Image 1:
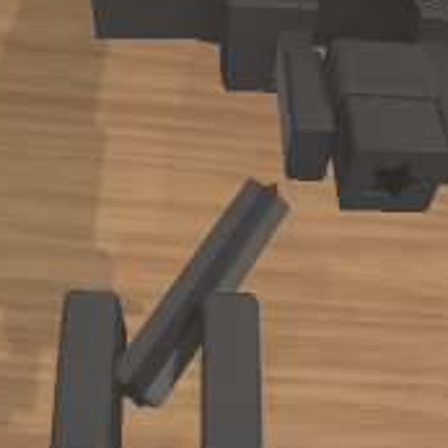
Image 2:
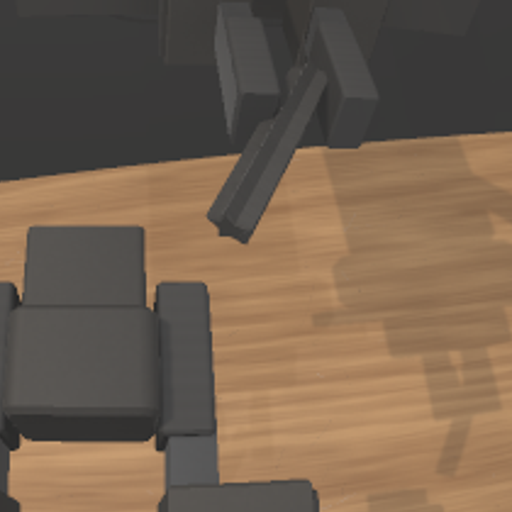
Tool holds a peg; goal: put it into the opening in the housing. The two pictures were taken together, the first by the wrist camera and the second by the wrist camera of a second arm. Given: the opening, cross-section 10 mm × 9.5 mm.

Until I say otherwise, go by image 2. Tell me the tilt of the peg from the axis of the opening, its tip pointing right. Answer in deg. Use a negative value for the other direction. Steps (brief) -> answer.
Tip at [228, 229]
30 mm back along its center line: [296, 104]
If it were straight, that would be at [212, 87]
The difference has a component of 81.5 px right
At about 5.44 px/mm, that's 81.5 / 5.44 = 15.0 mm
Its back end leans asin(15.0 / 30) = 30° that way, so its tip points left
So: -30
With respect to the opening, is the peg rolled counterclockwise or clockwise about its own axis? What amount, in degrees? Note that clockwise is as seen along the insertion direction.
0°
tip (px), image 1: [268, 194]
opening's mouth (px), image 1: [393, 183]
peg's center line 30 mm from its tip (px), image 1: [167, 342]
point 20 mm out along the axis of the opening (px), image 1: [413, 286]
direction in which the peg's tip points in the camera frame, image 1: [0.50, -0.72, 0.49]
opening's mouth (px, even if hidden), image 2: [88, 253]
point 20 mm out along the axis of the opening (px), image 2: [91, 147]
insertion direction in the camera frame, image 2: [0.00, 0.87, -0.49]
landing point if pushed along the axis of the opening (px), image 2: [230, 250]
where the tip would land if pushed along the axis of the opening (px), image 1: [267, 176]
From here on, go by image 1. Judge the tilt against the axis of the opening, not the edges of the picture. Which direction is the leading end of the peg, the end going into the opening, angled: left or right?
right
